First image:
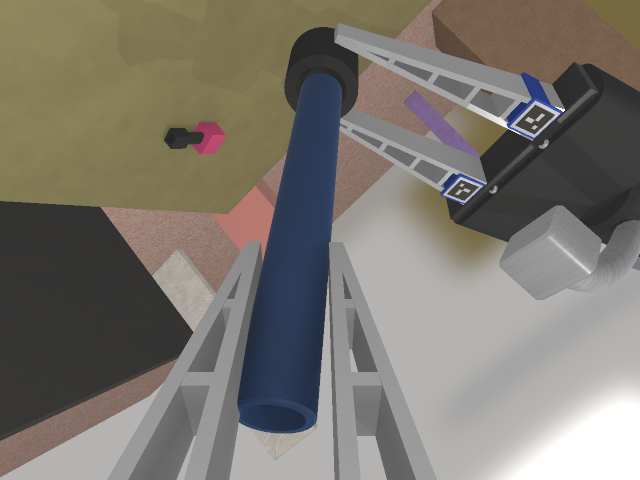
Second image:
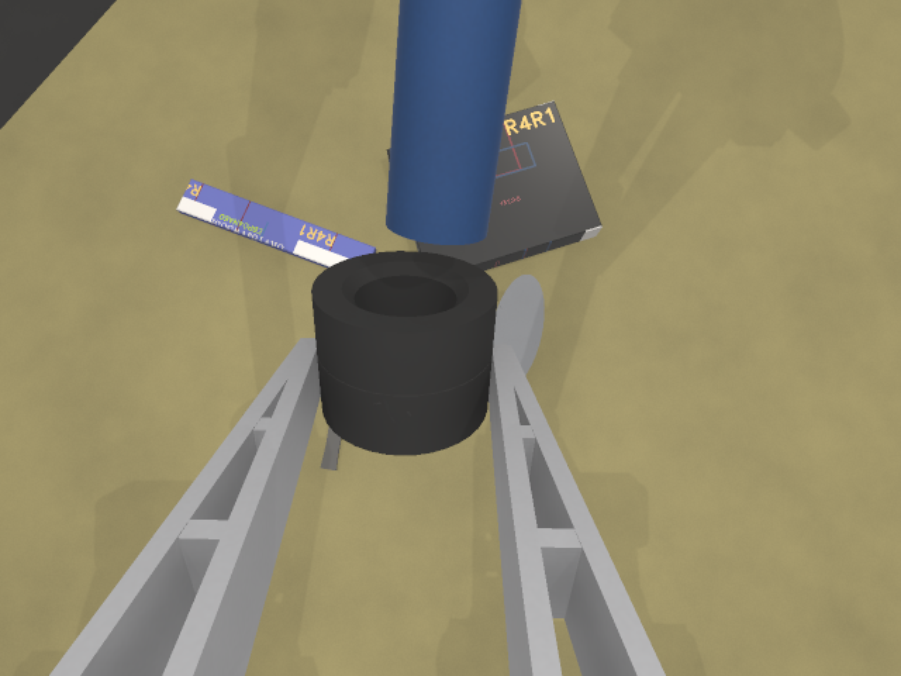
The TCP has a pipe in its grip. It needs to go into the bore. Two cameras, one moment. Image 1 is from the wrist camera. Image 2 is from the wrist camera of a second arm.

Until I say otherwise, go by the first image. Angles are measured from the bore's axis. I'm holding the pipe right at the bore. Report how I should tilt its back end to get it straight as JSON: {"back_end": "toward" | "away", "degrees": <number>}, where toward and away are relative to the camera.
{"back_end": "away", "degrees": 4.9}
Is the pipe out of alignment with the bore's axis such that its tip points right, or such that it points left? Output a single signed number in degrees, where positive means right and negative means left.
1.2
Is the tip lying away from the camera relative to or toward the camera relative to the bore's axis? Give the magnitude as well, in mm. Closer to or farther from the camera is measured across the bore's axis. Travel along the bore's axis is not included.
toward, 5.1 mm
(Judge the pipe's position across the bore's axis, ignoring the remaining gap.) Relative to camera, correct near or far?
Far
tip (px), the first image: (321, 93)
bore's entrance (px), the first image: (321, 91)
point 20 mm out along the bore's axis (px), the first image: (318, 119)
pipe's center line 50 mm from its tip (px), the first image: (310, 169)
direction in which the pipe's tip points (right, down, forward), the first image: [0.07, -0.73, 0.68]
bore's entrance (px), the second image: (405, 286)
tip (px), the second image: (436, 227)
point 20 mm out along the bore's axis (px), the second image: (405, 166)
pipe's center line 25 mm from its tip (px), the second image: (454, 57)
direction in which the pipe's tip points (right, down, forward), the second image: [-0.12, 0.87, 0.48]
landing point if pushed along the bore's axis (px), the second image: (435, 283)
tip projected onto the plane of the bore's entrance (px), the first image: (322, 79)
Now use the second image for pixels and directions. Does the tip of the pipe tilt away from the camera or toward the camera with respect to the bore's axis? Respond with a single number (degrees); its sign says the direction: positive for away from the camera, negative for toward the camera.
-2.6
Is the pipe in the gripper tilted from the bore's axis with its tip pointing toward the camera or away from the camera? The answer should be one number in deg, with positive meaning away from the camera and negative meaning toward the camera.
-2.6
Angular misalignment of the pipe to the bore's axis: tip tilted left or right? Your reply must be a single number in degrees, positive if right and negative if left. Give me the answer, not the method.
-4.3
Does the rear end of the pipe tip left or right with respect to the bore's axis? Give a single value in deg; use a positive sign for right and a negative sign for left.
4.3
